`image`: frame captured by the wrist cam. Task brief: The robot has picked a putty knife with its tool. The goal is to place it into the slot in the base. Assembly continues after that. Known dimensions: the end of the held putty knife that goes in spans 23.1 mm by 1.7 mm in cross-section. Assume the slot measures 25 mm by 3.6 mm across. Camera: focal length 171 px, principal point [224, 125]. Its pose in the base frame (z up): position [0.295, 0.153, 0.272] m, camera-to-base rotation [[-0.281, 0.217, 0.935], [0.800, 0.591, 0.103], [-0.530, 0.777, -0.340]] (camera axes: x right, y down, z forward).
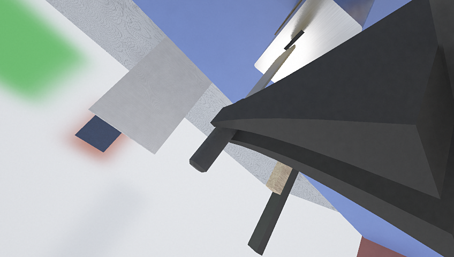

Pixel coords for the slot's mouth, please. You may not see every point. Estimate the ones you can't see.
[293, 41]
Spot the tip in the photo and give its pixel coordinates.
[289, 48]
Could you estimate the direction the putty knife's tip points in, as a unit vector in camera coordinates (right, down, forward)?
[0.59, -0.74, 0.34]
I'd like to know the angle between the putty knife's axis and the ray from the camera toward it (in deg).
39.9°
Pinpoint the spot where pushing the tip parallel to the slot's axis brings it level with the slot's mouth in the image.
[292, 42]
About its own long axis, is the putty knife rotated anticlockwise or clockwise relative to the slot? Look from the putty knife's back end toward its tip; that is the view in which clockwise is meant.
Clockwise
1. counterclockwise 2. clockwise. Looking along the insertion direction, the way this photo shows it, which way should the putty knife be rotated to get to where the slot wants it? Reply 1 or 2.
1
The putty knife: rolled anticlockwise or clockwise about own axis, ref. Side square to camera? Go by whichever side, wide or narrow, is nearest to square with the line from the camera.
Clockwise
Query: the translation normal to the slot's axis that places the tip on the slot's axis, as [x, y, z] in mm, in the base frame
[-1.6, -0.9, 0.0]
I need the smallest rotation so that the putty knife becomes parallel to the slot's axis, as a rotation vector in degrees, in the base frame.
[-4, 0, 0]
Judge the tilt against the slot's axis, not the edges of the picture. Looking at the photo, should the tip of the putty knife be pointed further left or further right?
It should be pointed further left.
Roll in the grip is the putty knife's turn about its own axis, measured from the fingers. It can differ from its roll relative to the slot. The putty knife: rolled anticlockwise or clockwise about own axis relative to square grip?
Anticlockwise
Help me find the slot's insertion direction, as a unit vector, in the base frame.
[0.00, 0.00, -1.00]
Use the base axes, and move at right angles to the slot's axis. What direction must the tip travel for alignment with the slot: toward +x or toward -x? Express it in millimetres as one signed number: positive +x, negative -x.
-1.6
